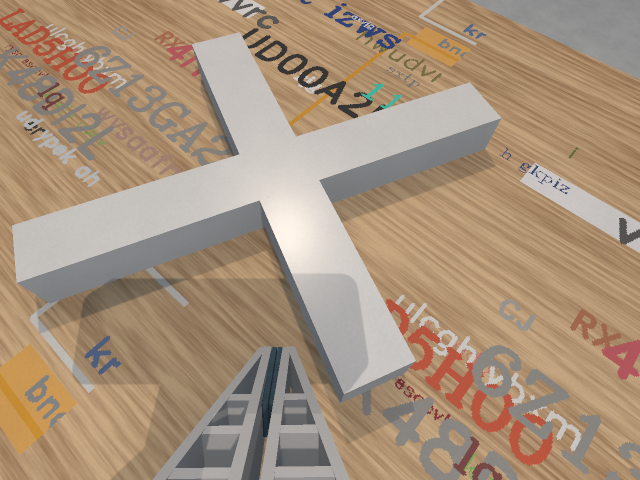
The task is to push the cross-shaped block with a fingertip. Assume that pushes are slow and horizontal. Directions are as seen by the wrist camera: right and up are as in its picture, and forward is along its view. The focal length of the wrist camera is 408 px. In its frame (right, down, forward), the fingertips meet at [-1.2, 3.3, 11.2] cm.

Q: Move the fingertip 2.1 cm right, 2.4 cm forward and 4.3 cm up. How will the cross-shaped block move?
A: It slides, and turns counterclockwise by about 20° (seen from above).

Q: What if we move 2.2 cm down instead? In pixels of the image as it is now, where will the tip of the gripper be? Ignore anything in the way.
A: [277, 440]
